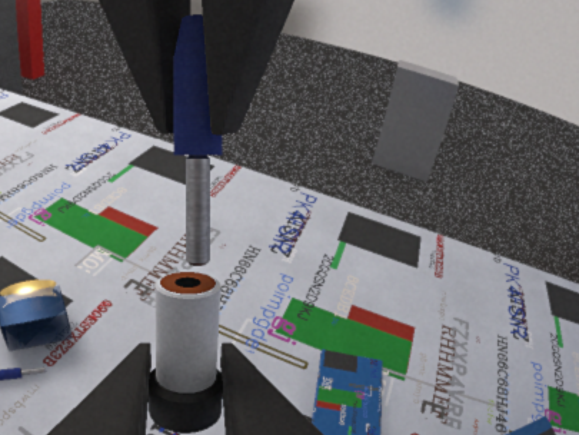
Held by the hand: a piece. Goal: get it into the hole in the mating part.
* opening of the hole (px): [187, 282]
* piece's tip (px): [197, 264]
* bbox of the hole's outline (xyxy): [174, 277, 201, 287]
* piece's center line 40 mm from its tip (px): [197, 24]
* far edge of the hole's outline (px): [188, 277]
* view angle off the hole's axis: 66 degrees
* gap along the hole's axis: 3.0 mm
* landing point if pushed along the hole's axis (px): [197, 280]
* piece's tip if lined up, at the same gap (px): [188, 266]
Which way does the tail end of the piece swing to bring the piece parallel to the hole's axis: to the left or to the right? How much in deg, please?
right, 1 degree
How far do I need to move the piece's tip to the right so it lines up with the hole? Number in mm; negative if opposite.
-1.6
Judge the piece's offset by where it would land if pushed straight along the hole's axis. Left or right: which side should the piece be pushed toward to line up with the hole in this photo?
left
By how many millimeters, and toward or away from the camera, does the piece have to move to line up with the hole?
1.0 mm toward the camera.
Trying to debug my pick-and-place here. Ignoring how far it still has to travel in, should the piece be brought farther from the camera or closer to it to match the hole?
Closer
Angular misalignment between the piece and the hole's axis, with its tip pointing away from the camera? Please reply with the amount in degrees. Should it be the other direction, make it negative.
-8
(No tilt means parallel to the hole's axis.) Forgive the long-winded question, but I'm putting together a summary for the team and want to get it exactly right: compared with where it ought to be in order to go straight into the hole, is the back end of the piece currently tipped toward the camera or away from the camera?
Away
